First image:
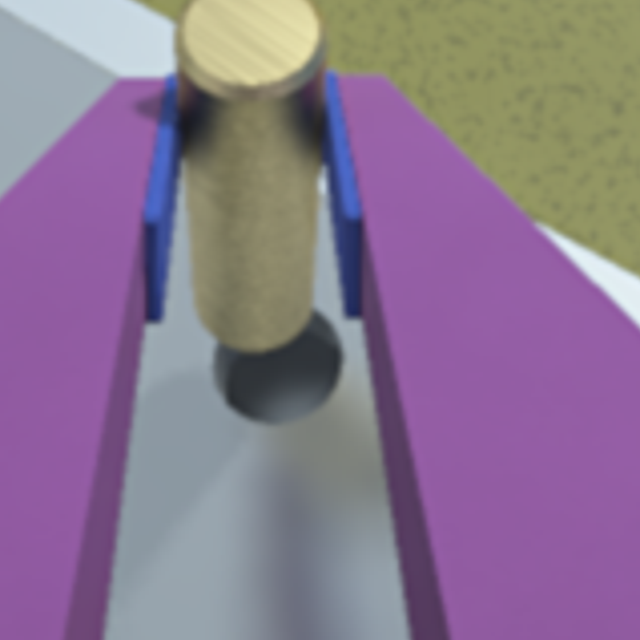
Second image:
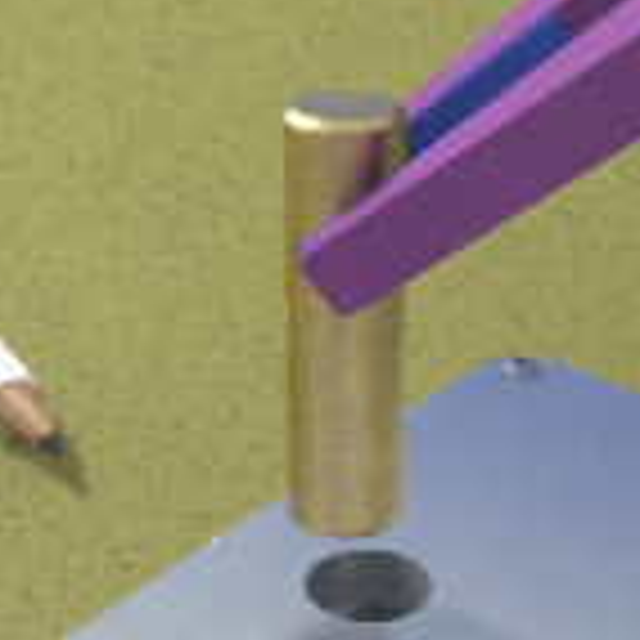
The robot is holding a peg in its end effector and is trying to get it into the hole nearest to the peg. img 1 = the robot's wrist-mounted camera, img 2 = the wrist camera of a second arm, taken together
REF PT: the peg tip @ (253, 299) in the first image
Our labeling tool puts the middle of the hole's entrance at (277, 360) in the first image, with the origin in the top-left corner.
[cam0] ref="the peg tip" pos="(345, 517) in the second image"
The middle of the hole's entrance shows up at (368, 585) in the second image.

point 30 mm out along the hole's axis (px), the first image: (232, 235)
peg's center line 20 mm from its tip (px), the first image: (252, 202)
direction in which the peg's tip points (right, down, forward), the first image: [-0.02, 0.59, 0.81]
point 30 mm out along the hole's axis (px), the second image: (376, 360)
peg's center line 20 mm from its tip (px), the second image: (344, 352)
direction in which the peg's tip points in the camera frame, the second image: [0.00, 0.85, 0.52]
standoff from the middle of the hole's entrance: 10 mm
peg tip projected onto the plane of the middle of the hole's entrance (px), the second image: (343, 590)
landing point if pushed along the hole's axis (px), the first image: (267, 337)
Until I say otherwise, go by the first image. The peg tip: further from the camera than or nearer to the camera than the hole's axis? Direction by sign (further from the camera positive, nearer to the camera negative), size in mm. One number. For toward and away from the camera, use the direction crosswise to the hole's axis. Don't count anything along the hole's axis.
+3
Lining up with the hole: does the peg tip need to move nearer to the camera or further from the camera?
nearer
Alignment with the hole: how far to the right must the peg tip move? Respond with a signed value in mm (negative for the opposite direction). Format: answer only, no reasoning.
0
